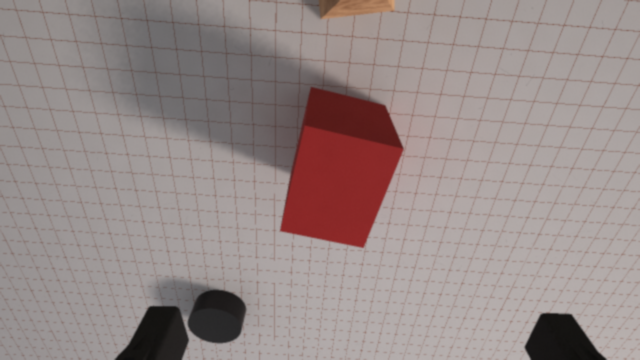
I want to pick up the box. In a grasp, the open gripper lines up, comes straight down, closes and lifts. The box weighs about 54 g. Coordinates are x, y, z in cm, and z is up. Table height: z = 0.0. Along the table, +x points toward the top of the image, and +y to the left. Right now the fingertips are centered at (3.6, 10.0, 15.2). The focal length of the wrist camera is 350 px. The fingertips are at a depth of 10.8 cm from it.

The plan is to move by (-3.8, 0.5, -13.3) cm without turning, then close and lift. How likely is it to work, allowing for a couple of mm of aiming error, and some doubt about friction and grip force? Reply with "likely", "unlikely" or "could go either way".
likely

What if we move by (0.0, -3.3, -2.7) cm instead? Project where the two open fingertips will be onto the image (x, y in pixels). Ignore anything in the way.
(296, 263) and (583, 267)

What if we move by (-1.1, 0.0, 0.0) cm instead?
(191, 345) and (520, 351)

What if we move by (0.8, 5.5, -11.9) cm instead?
(161, 140) and (339, 141)

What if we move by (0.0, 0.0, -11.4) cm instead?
(253, 157) and (434, 159)

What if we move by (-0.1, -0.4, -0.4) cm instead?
(201, 316) and (536, 322)

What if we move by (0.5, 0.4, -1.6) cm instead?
(187, 274) and (499, 280)

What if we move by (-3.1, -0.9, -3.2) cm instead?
(245, 305) and (492, 310)
